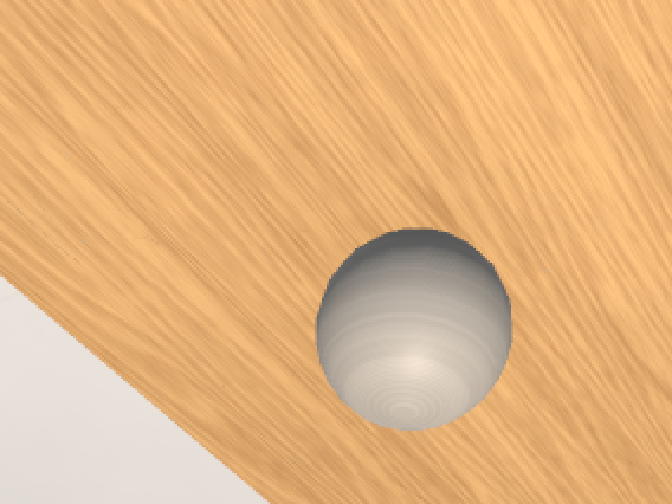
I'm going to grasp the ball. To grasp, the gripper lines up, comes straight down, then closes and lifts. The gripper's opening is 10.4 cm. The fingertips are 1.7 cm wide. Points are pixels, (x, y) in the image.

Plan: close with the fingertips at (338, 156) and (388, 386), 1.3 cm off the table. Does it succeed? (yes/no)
yes
